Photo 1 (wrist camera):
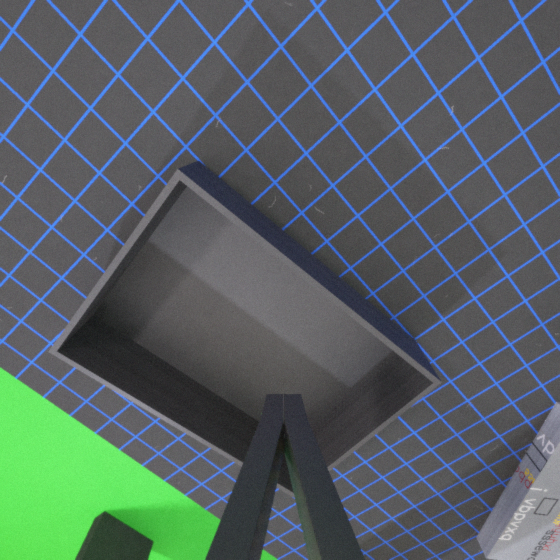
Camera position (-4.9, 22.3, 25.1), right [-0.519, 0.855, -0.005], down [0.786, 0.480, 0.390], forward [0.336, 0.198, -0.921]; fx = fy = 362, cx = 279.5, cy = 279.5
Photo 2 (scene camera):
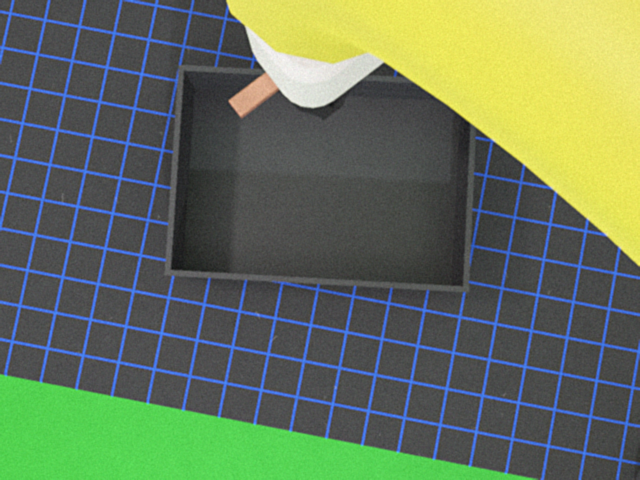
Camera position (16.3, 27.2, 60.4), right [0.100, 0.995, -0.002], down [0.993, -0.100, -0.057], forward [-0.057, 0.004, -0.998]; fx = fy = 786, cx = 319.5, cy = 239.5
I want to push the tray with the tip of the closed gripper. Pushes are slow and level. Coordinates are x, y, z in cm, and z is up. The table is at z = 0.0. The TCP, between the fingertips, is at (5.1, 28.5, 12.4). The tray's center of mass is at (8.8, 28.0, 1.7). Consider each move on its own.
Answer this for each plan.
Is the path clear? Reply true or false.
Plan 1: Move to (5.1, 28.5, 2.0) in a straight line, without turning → true
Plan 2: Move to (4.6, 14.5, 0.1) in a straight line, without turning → false
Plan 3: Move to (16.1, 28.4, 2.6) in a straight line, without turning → false
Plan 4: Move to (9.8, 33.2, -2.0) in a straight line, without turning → false
